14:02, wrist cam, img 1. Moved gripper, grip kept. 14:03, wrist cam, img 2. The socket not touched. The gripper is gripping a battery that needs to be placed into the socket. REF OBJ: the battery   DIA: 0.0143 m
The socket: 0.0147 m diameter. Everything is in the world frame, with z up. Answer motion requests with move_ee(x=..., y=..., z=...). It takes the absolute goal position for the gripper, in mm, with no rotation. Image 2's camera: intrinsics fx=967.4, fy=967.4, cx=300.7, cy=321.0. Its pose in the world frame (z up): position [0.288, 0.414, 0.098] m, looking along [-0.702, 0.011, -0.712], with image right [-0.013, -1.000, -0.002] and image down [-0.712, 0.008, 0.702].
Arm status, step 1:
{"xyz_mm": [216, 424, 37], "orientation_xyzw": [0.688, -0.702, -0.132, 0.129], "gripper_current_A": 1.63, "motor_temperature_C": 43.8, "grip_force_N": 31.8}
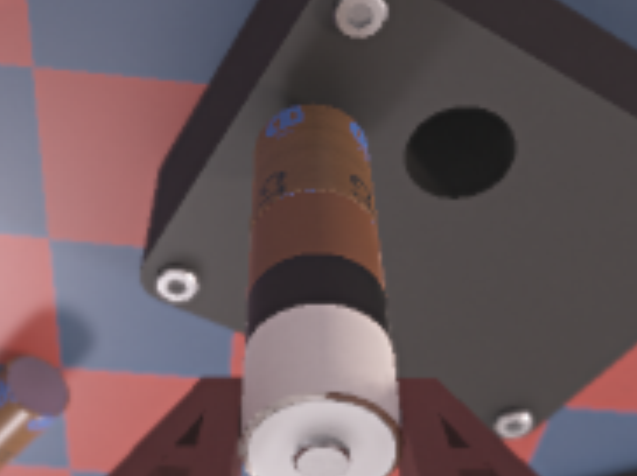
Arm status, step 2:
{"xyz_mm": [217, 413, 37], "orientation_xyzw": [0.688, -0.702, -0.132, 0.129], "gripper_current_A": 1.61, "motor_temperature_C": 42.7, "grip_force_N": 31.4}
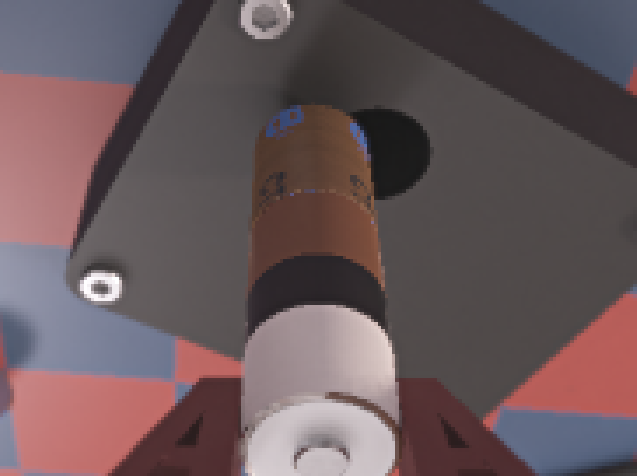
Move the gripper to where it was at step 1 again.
move_ee(x=216, y=424, z=37)
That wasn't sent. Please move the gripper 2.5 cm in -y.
move_ee(x=217, y=388, z=37)
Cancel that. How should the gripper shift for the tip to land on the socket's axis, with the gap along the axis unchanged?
move_ee(x=213, y=404, z=37)
